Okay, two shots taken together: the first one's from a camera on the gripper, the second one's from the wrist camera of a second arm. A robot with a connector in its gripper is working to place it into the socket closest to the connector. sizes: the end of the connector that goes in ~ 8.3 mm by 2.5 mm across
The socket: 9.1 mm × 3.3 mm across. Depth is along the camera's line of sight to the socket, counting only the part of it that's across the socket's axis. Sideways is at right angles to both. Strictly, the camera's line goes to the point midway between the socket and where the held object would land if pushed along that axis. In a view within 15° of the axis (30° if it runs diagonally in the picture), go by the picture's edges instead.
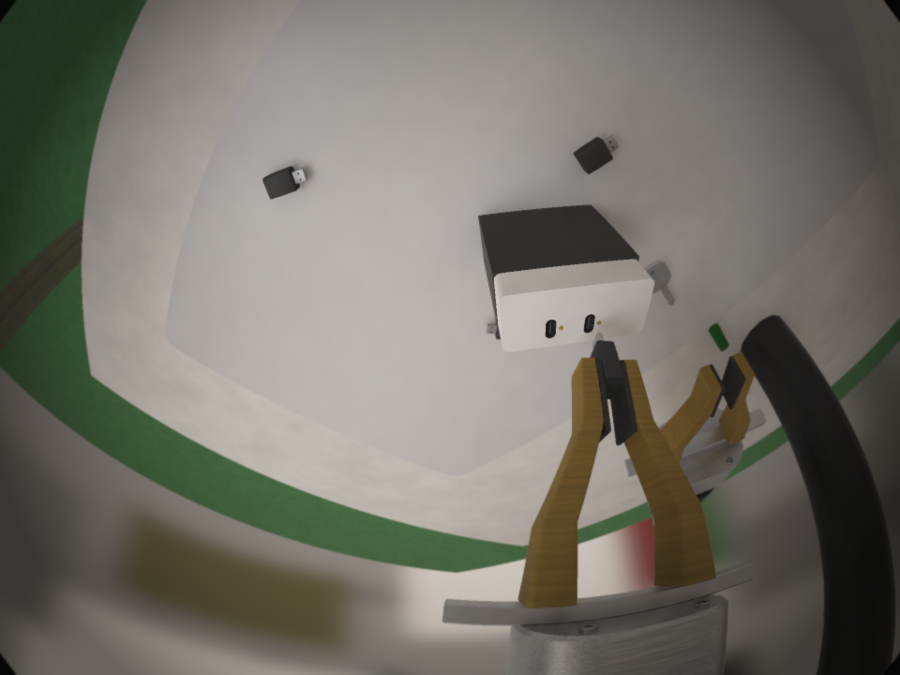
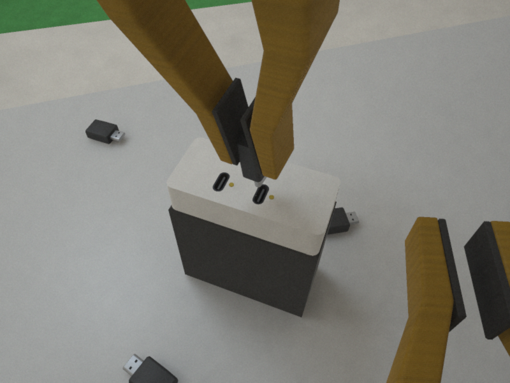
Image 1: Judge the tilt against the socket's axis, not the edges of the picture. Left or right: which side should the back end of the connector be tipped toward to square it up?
Right
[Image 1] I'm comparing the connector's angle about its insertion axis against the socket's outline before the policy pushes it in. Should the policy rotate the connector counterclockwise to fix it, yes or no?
Yes.
